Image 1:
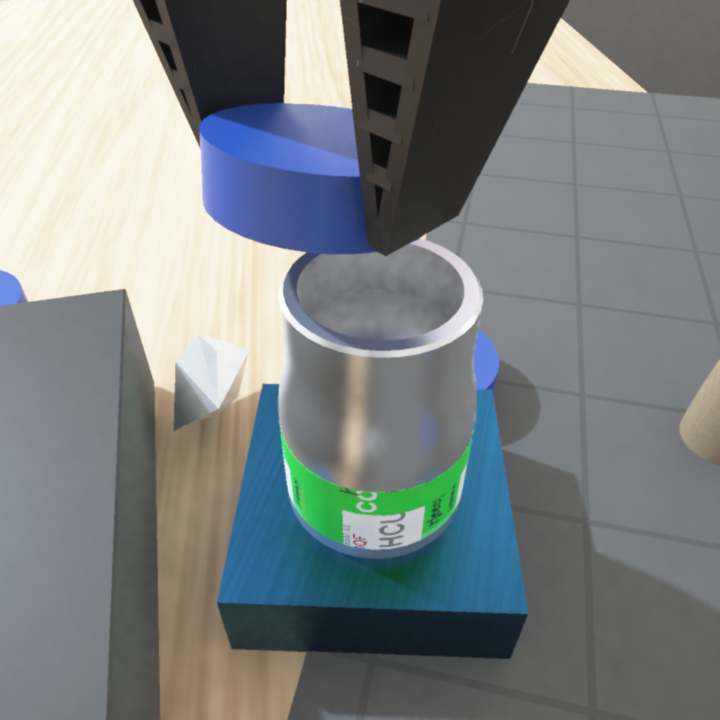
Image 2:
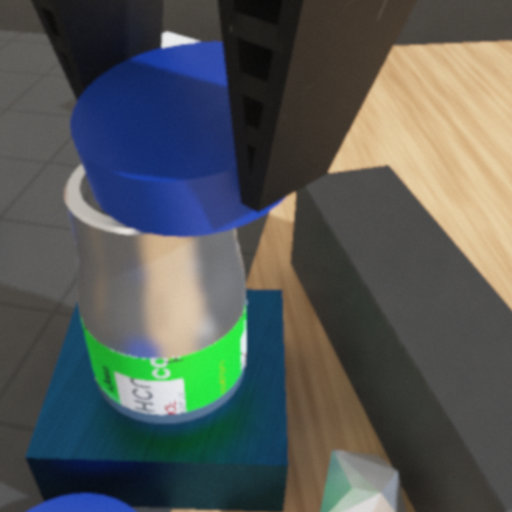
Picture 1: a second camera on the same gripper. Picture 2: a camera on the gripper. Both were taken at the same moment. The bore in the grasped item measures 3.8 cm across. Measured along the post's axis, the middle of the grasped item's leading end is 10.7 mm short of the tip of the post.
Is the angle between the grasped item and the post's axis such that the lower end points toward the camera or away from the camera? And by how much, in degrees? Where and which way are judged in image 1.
8° toward

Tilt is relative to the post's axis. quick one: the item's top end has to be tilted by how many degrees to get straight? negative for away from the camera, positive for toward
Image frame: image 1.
+8°

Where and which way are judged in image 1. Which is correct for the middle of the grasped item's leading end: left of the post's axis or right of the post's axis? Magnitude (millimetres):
11.0 mm left

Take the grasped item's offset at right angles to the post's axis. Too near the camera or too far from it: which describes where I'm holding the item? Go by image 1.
Too far from it.

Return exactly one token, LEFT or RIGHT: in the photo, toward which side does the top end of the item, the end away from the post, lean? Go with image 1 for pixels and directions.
RIGHT

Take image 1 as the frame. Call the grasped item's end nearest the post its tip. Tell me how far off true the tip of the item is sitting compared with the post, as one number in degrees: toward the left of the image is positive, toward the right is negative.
6°
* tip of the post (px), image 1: (380, 285)
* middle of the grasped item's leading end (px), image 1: (320, 204)
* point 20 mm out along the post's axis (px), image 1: (383, 185)
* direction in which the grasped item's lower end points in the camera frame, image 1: [-0.10, 0.82, 0.56]
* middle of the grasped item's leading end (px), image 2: (197, 160)
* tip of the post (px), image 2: (150, 181)
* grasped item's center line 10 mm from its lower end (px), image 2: (189, 116)
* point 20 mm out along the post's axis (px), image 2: (140, 91)
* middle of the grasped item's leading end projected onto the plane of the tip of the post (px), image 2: (199, 207)
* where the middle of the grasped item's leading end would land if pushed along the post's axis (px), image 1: (322, 254)

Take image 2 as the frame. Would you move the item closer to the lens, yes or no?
No

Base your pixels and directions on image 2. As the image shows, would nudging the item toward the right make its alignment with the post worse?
Yes

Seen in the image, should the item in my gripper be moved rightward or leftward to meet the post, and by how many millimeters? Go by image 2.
Leftward, 9.9 mm
